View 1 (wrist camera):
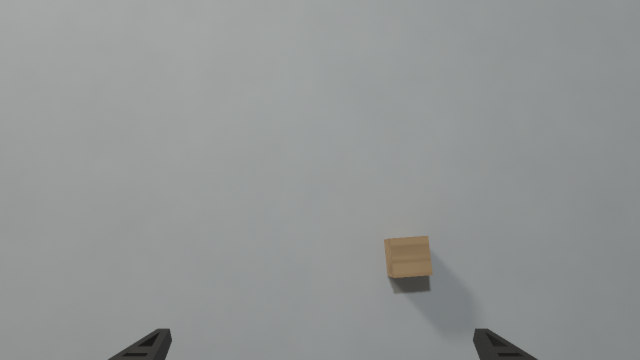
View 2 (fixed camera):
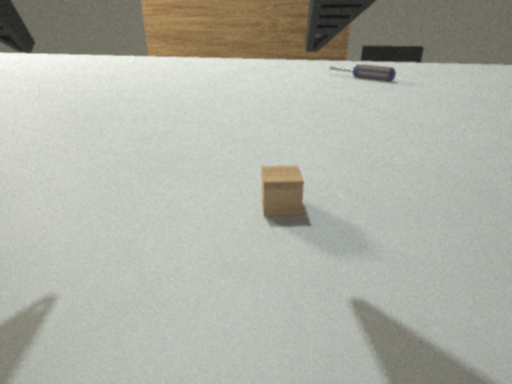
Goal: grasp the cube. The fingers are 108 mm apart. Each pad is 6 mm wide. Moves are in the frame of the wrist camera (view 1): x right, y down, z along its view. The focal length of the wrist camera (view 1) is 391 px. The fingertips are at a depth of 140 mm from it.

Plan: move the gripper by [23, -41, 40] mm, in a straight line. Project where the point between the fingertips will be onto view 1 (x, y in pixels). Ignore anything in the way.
[372, 211]

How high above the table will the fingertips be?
55 mm

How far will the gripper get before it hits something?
All the way

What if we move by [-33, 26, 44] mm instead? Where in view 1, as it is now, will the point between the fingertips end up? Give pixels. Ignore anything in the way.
[250, 353]

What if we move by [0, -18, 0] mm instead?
[322, 284]

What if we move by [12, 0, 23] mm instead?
[349, 312]
